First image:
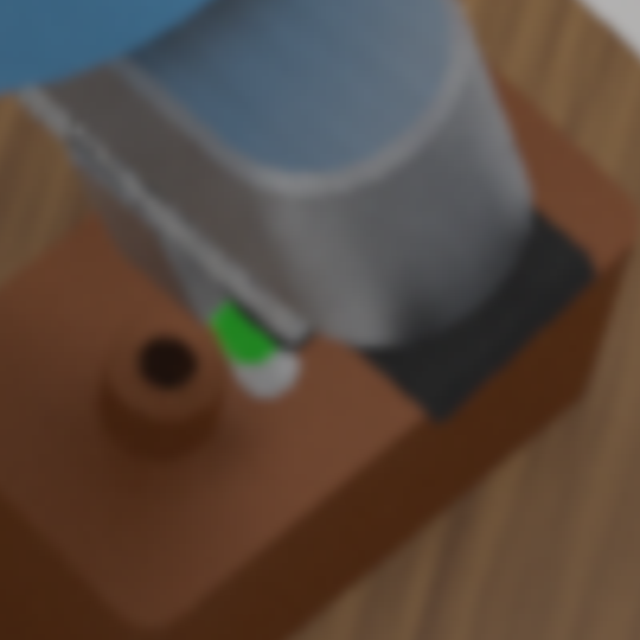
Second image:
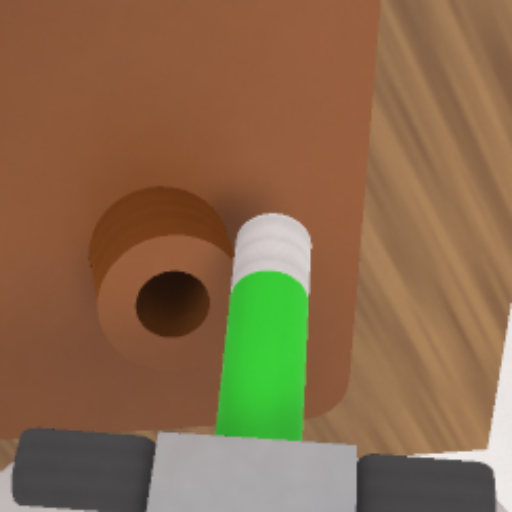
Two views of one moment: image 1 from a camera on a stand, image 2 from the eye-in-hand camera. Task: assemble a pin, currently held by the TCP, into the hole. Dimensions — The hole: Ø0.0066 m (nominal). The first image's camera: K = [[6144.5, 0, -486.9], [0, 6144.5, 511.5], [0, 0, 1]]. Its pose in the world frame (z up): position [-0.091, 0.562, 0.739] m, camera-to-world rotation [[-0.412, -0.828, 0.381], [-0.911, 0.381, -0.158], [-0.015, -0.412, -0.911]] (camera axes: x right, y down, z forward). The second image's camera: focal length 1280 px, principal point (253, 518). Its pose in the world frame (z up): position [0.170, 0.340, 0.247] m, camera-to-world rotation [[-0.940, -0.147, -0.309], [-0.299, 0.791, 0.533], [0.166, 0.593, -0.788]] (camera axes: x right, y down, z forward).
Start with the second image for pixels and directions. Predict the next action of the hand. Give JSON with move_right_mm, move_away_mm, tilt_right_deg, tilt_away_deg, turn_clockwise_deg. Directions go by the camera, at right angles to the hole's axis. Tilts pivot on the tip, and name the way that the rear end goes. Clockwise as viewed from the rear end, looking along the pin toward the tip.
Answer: {"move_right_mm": -10.0, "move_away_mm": 3.7, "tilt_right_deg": 16, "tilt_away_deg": -9, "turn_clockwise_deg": 0}

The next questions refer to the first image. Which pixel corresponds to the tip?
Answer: (268, 369)

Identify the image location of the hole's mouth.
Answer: (167, 362)

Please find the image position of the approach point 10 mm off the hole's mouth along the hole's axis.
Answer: (174, 321)

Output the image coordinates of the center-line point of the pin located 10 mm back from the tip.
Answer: (247, 328)

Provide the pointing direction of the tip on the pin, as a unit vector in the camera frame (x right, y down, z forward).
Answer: [0.32, 0.41, 0.86]

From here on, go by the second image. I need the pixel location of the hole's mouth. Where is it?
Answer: (172, 304)

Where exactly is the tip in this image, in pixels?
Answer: (273, 244)

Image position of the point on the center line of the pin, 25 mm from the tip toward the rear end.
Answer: (257, 455)

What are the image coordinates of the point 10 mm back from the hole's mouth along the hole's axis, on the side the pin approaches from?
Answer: (186, 360)

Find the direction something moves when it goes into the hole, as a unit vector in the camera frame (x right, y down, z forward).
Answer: [-0.17, -0.59, 0.79]

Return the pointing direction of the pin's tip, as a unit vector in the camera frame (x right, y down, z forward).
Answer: [0.06, -0.76, 0.65]

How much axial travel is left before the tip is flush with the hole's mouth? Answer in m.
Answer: 0.0026 m

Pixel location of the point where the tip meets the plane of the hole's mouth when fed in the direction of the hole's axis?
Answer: (268, 232)

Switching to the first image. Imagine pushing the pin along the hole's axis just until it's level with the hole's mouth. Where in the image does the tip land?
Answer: (265, 379)
